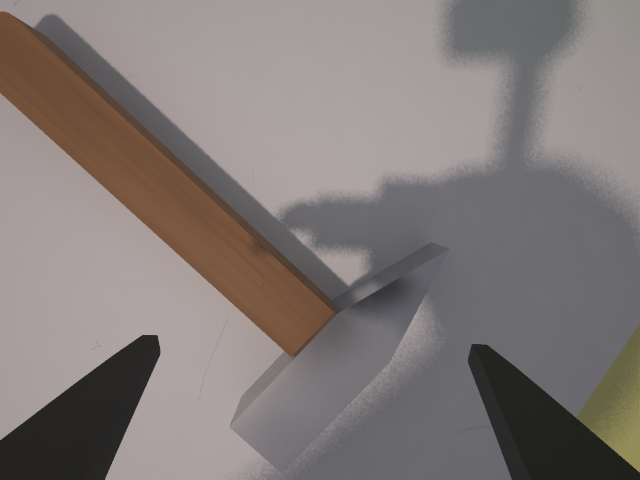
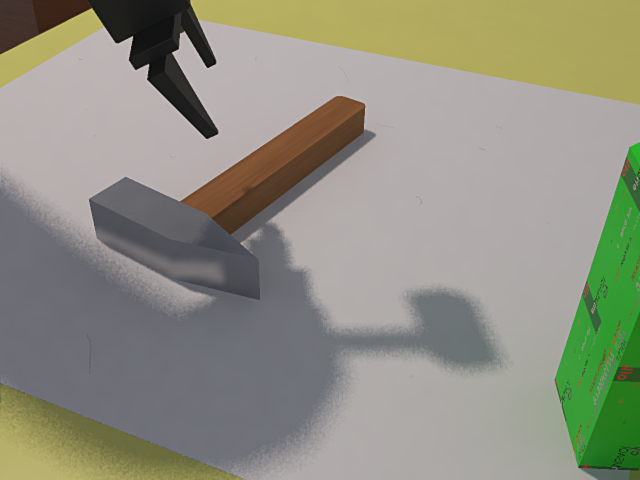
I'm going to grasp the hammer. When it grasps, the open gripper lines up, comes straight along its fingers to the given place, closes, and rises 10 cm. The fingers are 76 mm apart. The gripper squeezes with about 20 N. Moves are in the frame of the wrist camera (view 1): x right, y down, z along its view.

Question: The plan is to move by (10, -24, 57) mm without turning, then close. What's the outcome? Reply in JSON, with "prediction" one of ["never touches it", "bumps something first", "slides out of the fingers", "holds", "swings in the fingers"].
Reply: {"prediction": "never touches it"}
